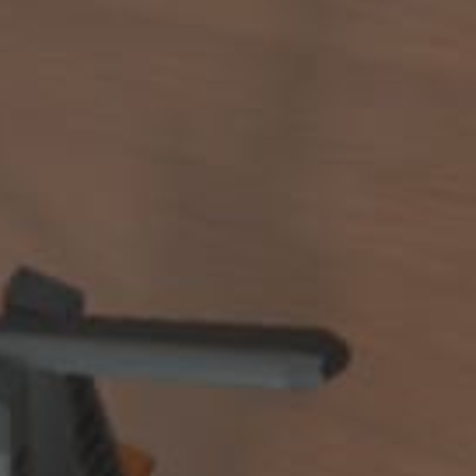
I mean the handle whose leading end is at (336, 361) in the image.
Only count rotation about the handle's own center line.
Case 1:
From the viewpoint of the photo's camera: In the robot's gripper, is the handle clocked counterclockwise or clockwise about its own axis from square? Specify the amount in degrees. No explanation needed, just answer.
26° clockwise
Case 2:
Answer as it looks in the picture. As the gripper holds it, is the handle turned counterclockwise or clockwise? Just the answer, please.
Clockwise
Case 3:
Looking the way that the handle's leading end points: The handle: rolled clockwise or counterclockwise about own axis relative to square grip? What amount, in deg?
26° counterclockwise
